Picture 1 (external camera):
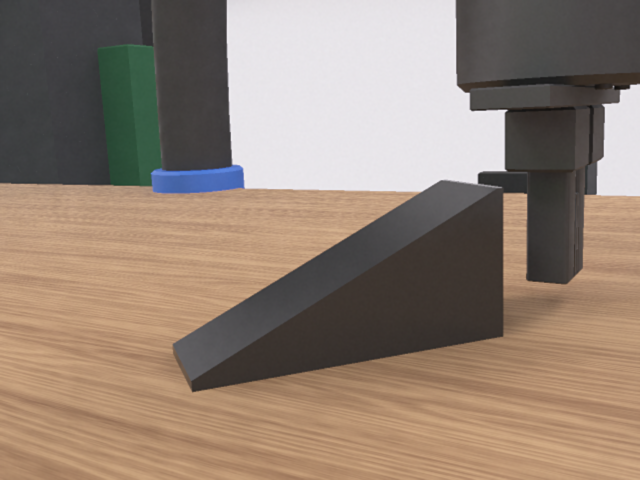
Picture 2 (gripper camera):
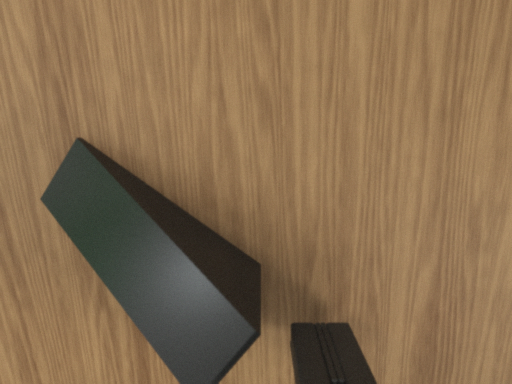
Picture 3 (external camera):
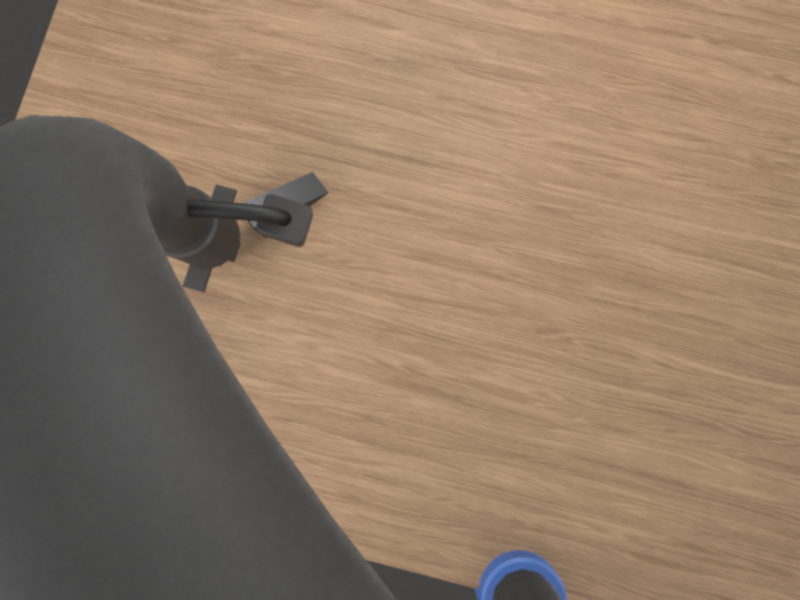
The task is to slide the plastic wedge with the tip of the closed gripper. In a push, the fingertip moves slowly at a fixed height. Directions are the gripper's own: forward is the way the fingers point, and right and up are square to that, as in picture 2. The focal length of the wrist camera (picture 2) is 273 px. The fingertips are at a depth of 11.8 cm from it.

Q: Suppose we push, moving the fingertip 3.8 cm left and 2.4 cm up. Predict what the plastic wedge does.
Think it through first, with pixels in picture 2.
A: The push goes from (319, 335) to (228, 285).
In picture 2, it goes mostly left.
The center of mass is at (169, 264). Projected to the push's height, it's at (174, 257).
The push's line passes through the center of mass.
Pushing left, through the center of mass, slides it with almost no turn.
Answer: It slides along with almost no turn.
